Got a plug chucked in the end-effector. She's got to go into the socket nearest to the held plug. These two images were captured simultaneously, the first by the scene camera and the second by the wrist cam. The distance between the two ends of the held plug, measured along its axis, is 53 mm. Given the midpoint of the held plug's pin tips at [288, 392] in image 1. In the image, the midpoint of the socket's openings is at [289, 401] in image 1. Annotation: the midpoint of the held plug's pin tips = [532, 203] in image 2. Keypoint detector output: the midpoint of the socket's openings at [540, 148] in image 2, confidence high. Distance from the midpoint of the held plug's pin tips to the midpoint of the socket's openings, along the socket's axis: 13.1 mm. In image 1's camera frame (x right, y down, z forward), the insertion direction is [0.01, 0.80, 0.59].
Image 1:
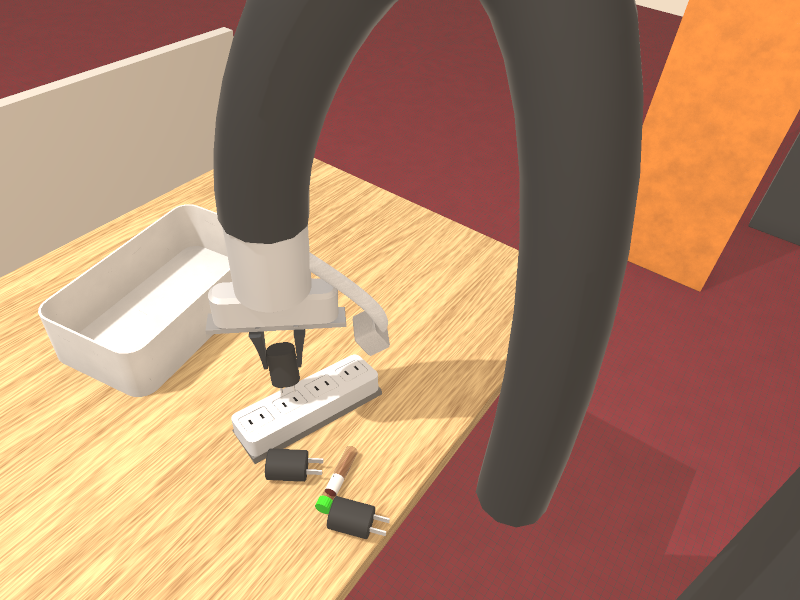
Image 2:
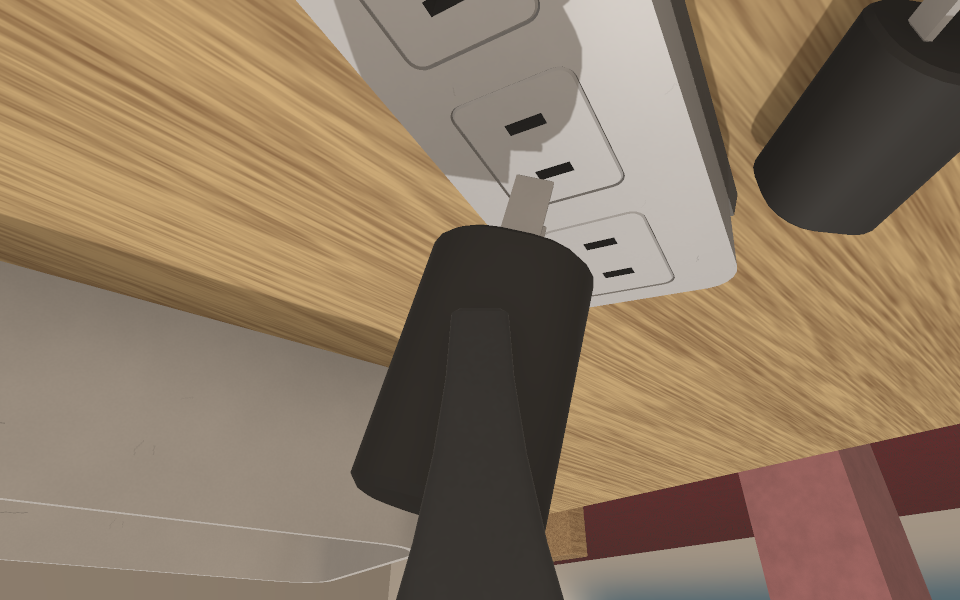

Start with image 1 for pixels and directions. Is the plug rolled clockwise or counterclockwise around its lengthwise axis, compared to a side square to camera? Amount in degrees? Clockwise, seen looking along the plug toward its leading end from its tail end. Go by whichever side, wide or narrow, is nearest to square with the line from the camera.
8 degrees clockwise
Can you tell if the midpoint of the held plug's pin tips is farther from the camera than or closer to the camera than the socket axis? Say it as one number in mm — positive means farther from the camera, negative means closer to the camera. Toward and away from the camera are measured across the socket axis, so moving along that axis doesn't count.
0.5
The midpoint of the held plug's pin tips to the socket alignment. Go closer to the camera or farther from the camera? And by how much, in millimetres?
0.5 mm closer
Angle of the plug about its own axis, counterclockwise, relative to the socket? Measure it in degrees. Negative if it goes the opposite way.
-31
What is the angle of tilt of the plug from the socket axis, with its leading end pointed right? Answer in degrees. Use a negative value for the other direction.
1
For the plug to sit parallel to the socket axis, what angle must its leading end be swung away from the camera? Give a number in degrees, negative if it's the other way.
8
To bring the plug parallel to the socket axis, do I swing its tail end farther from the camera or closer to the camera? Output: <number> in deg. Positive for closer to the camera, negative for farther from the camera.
8
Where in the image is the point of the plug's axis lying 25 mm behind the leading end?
[284, 372]
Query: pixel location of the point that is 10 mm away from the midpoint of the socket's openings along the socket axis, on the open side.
[288, 395]
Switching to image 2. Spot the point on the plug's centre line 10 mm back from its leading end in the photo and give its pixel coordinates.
[519, 249]
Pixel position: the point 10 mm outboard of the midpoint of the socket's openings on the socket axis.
[536, 189]
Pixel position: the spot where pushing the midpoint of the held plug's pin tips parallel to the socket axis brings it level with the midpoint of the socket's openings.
[538, 149]
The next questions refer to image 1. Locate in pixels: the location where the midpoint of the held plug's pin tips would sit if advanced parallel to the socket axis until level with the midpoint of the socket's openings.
[289, 401]
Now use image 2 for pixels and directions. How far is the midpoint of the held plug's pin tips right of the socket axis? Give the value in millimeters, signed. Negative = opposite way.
-0.5
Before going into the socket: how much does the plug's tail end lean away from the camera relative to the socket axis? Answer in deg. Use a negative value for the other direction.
2
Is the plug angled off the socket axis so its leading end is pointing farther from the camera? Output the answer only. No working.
no
